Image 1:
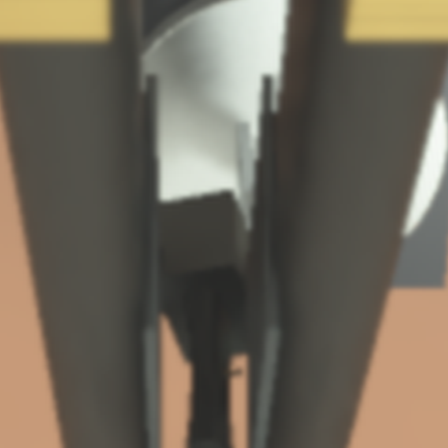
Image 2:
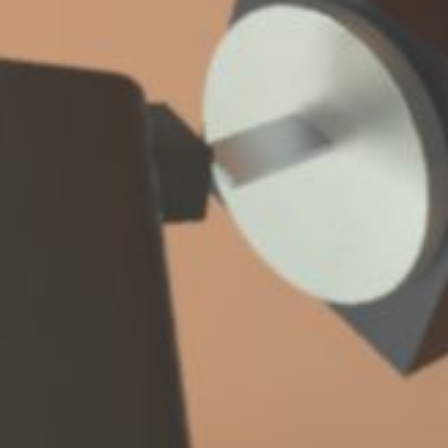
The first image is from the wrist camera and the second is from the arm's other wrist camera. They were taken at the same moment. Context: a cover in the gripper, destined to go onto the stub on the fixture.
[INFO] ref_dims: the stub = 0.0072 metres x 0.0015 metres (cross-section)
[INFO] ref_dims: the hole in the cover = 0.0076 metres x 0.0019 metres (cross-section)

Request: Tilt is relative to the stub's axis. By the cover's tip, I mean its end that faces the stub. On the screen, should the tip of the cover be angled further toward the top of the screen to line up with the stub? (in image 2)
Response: Yes
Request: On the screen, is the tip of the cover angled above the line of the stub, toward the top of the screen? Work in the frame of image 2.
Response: No
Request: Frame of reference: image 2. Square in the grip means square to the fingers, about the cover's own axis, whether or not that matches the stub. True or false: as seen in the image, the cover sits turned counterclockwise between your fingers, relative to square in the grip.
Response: True
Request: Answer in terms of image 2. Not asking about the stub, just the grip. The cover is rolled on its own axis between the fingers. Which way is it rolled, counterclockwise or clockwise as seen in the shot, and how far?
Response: Counterclockwise, 15°
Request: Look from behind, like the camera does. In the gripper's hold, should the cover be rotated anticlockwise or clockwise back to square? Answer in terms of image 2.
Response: It should be rotated clockwise by 15 degrees.
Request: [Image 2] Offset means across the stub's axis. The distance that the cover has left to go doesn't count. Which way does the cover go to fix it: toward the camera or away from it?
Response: Away from the camera, 5 mm.
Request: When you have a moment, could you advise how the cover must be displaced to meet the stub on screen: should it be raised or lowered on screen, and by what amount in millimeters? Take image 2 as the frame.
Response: Lowered, 2 mm
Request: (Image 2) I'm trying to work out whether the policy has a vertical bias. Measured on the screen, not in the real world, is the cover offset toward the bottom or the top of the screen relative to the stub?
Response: Top
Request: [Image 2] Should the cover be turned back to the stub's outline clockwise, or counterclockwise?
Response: clockwise
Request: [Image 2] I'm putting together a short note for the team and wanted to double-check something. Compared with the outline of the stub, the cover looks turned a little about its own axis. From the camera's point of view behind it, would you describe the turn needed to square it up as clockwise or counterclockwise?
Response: Clockwise
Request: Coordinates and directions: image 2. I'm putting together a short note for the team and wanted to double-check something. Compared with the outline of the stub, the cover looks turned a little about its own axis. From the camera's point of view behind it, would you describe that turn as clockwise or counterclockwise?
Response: Counterclockwise
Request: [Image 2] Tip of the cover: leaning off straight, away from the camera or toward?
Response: Toward
